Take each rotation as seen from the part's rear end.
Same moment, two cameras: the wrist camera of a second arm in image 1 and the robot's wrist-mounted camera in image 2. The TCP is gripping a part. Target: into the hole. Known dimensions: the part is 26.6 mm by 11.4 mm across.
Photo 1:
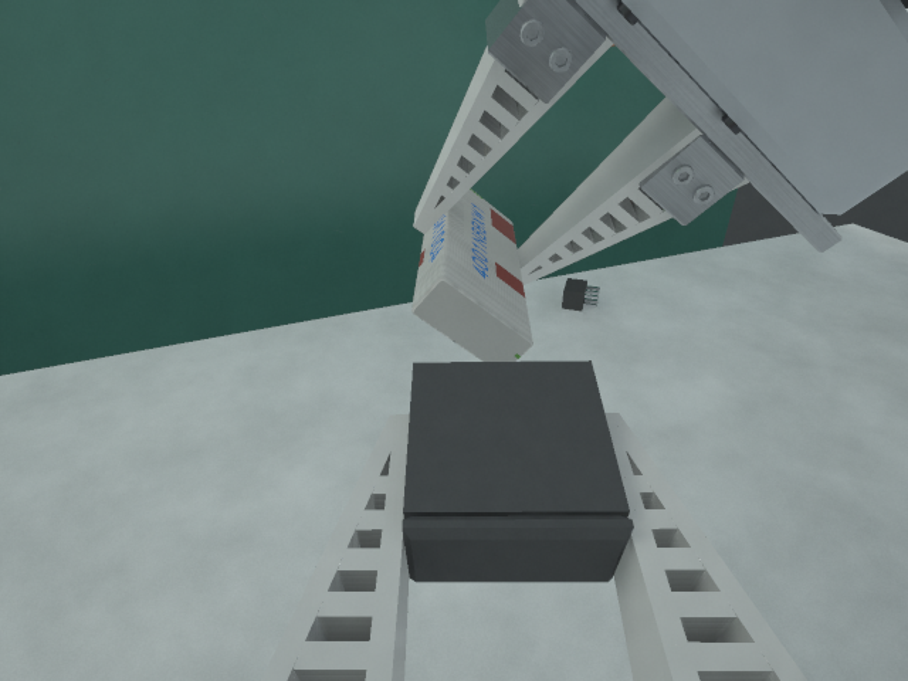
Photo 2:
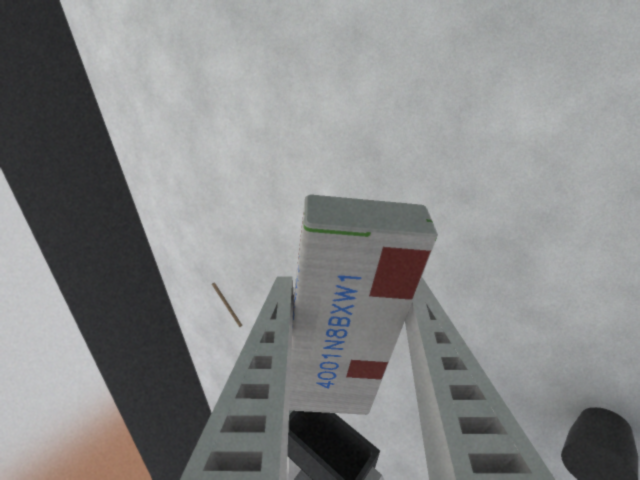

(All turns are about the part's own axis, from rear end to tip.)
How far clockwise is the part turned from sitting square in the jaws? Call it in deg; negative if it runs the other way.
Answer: -0.4
